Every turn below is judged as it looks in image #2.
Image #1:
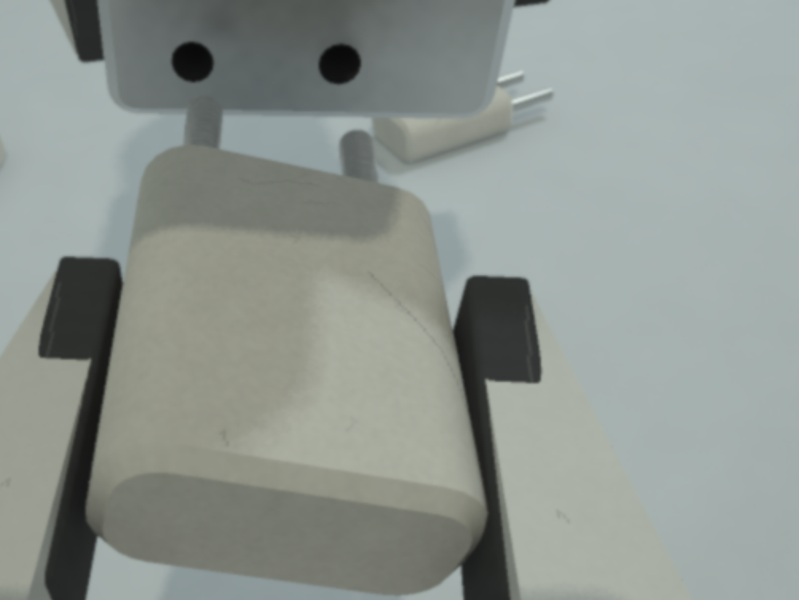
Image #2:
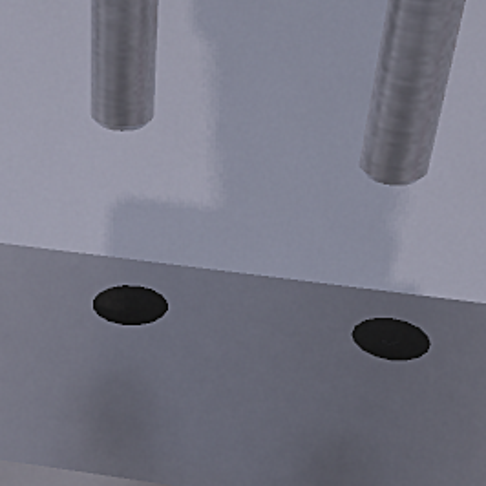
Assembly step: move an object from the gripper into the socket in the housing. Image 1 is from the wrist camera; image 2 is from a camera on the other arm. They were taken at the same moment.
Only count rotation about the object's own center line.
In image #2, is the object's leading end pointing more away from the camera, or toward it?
Away
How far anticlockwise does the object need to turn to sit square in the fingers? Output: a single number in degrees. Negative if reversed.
13
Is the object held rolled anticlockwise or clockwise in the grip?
Clockwise
